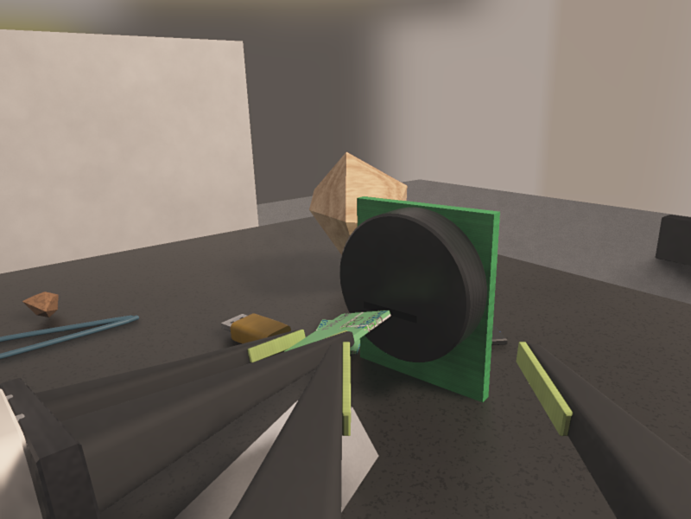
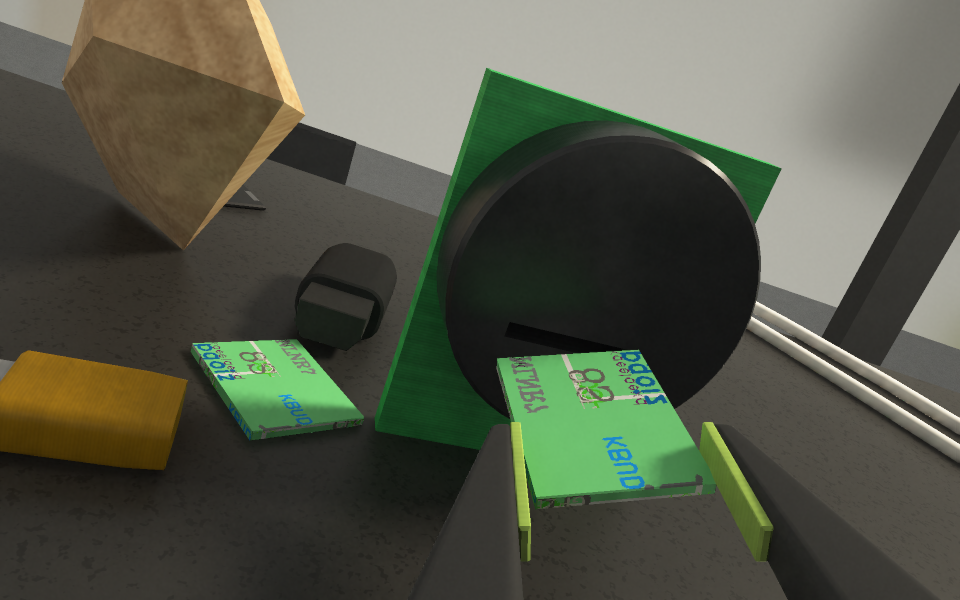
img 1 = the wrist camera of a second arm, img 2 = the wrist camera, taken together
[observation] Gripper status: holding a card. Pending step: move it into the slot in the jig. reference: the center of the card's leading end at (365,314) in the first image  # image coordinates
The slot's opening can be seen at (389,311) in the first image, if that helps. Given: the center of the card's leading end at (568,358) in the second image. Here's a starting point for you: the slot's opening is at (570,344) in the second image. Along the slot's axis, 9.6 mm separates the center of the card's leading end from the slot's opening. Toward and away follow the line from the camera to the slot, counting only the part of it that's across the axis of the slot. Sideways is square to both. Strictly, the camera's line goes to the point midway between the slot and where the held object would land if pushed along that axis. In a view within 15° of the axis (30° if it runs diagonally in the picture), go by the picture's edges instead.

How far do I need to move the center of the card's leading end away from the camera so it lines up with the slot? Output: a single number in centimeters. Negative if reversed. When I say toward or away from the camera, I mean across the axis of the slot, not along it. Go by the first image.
-0.2
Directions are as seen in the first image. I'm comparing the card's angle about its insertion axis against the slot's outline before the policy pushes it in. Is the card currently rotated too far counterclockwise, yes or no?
Yes.
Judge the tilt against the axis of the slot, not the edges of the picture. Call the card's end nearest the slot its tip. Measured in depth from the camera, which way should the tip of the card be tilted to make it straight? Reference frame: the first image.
Away from the camera
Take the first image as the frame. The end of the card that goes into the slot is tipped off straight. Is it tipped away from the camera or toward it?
toward
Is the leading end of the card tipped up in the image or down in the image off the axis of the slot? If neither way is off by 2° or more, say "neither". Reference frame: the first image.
up
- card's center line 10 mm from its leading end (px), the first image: (348,325)
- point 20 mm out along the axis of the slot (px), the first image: (356,330)
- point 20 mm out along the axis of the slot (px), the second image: (606,403)
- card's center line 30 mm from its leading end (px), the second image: (623,485)
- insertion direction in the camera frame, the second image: [-0.17, -0.40, 0.90]
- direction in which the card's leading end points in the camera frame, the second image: [-0.14, -0.48, 0.87]
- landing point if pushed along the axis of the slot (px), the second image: (553,332)
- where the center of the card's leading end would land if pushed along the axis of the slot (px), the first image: (380,306)
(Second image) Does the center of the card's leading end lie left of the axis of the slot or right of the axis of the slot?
left
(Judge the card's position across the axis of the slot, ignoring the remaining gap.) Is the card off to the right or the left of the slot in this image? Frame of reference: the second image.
The left
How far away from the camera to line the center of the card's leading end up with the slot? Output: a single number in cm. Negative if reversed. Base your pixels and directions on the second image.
0.4
